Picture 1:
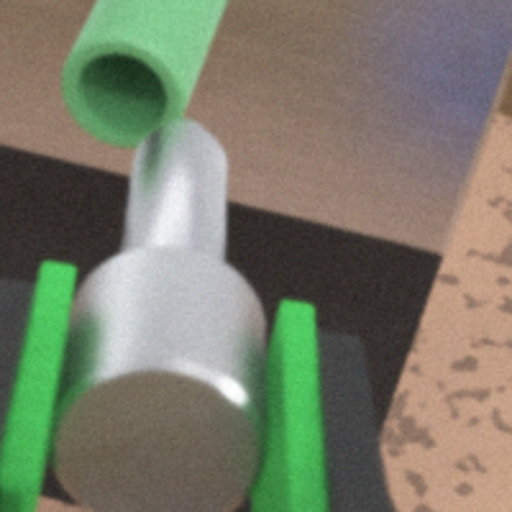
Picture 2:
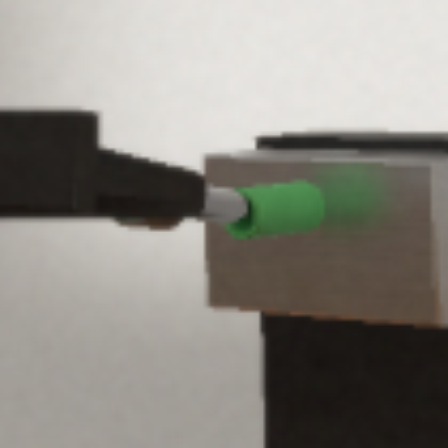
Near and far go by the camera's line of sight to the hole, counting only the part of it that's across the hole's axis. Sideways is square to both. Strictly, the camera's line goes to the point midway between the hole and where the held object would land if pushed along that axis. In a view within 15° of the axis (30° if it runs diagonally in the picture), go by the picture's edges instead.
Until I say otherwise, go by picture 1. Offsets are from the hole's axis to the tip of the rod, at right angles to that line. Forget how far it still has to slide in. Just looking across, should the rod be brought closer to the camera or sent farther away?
farther away

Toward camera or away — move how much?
3.5 mm away from the camera.

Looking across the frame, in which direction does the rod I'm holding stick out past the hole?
To the right.

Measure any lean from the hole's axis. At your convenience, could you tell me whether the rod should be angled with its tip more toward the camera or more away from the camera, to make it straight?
Toward

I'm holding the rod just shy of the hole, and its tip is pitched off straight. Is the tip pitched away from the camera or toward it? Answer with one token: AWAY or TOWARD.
AWAY

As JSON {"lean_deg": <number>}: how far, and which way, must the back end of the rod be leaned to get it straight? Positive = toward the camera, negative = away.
{"lean_deg": -10}

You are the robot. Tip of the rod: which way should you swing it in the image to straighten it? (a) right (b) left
a

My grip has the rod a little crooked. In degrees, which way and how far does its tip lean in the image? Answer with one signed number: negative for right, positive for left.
6°
